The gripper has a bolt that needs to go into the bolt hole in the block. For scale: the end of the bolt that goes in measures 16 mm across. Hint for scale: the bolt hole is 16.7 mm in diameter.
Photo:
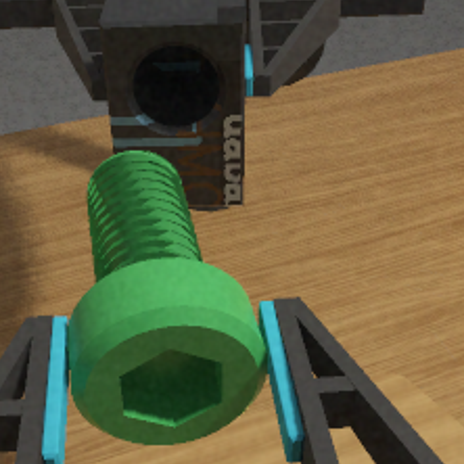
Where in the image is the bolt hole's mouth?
[175, 91]

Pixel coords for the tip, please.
[133, 190]

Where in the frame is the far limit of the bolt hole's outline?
[169, 129]

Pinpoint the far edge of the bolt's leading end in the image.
[129, 226]

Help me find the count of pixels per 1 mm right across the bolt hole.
5.2

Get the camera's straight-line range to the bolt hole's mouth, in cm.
15.8 cm

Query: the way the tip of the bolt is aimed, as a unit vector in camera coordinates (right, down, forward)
[-0.12, -0.67, 0.73]

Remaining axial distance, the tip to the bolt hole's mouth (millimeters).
31.2 mm

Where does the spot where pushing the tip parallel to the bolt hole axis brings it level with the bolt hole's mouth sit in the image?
[148, 99]

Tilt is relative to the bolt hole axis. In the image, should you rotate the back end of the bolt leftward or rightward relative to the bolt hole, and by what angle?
Leftward, 11°

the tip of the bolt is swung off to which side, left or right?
left

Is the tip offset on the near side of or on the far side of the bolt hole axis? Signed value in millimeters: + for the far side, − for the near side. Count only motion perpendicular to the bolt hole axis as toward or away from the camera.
+2.6

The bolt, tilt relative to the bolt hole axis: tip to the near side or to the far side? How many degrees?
far side, 2°

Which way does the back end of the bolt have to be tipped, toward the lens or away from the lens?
Away from the lens

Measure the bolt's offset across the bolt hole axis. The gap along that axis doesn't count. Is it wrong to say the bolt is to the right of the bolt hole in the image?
Yes

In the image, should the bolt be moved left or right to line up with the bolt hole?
Right
